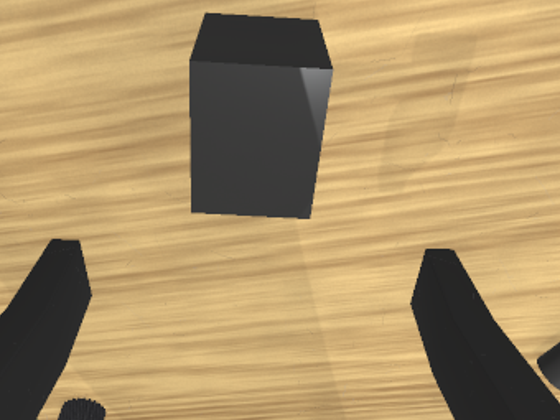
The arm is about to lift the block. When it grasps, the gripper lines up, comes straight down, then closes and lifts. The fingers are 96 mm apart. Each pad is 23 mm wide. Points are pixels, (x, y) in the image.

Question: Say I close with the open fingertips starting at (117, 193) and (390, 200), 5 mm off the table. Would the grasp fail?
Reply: Yes.
